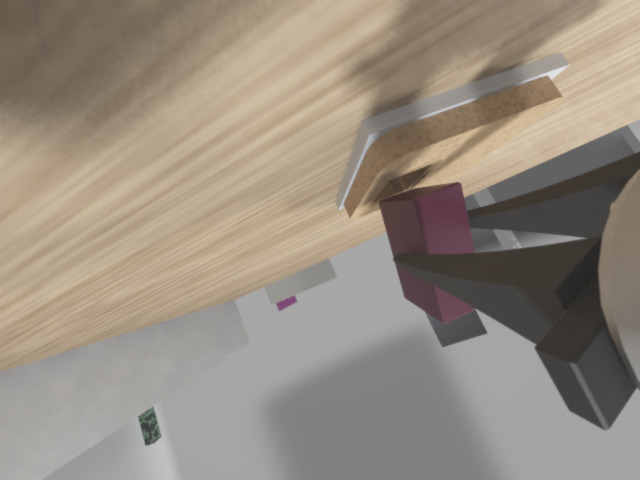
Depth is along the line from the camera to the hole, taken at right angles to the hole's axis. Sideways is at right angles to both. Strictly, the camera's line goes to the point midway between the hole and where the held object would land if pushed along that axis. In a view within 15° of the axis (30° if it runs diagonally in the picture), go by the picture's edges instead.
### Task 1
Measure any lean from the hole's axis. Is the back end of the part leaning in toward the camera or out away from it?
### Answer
away
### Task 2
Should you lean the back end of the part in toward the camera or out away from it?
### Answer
toward
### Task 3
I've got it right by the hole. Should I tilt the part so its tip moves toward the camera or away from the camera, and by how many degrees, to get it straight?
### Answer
Tip away from the camera, 17°
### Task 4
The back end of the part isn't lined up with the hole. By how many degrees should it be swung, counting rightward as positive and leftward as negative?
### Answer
+12°
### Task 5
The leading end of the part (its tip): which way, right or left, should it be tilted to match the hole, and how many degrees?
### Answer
Left, 12°
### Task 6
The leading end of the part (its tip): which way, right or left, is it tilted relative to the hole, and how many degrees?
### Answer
Right, 12°
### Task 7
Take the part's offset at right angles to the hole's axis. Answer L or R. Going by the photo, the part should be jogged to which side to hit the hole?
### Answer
L
